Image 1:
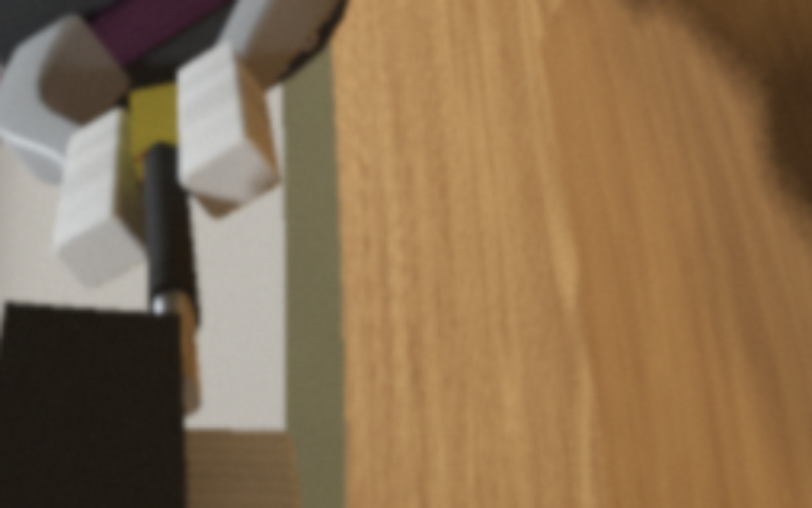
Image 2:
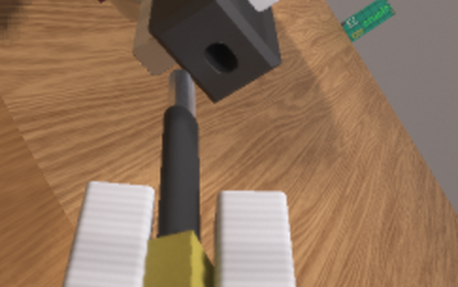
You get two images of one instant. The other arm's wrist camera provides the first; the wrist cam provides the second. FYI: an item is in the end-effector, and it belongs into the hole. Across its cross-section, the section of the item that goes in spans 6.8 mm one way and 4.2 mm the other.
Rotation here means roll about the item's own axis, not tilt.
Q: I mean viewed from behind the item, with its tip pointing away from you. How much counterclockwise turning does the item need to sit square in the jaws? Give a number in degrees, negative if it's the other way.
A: -23
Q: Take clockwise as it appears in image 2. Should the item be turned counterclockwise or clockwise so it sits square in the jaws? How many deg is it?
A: clockwise, 23 degrees
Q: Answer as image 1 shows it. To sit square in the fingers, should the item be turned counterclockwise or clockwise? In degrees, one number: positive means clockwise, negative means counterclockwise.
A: -23
